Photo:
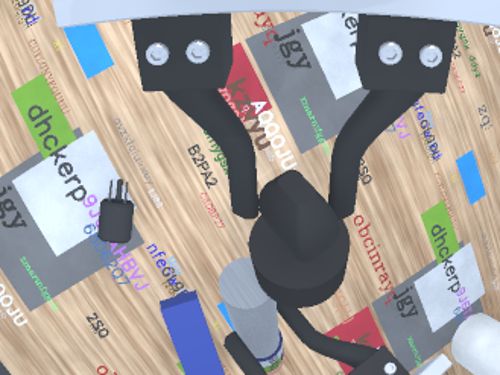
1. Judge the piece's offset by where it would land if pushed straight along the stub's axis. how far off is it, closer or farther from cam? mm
farther, 3.7 mm

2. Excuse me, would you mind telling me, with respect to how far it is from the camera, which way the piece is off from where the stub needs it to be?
Too far from the camera

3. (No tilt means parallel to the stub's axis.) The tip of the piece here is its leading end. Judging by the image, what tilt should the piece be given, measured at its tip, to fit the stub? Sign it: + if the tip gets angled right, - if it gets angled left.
-2°

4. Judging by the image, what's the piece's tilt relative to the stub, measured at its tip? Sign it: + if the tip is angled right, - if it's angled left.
2°

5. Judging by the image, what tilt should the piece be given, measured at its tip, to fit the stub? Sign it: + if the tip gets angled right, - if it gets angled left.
-2°

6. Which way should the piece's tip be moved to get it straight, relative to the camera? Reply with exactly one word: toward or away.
toward

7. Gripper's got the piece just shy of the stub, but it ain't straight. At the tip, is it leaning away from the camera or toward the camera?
Away

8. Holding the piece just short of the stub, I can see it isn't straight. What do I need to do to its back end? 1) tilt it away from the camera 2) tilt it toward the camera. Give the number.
1

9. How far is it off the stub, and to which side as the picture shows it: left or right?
17.3 mm to the right

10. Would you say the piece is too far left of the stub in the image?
No

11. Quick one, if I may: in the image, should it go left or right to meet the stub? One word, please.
left
